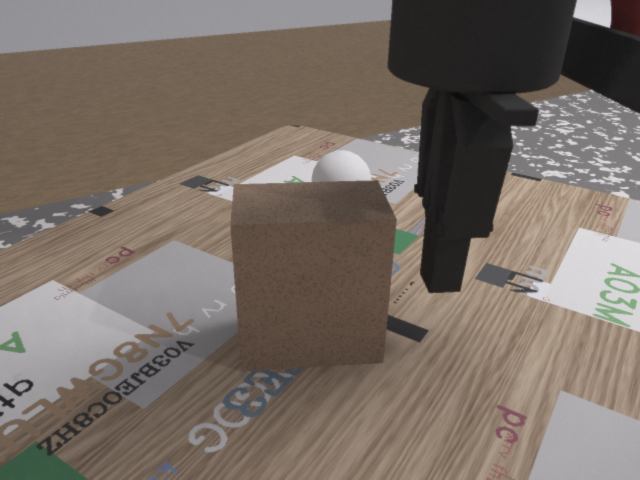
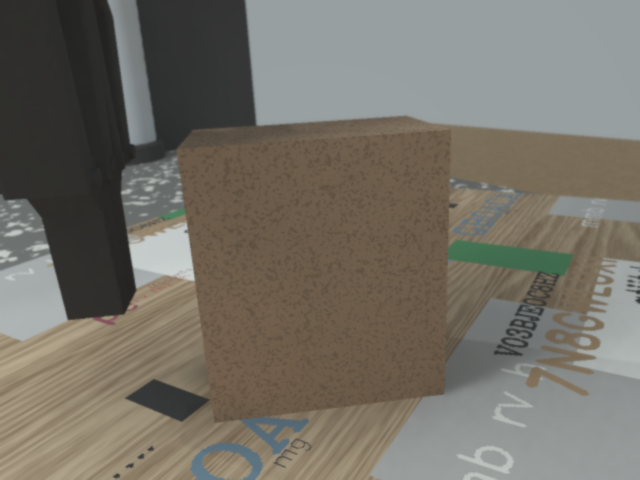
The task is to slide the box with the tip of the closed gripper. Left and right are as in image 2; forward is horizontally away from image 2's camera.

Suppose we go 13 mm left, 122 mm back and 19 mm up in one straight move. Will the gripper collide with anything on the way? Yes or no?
No
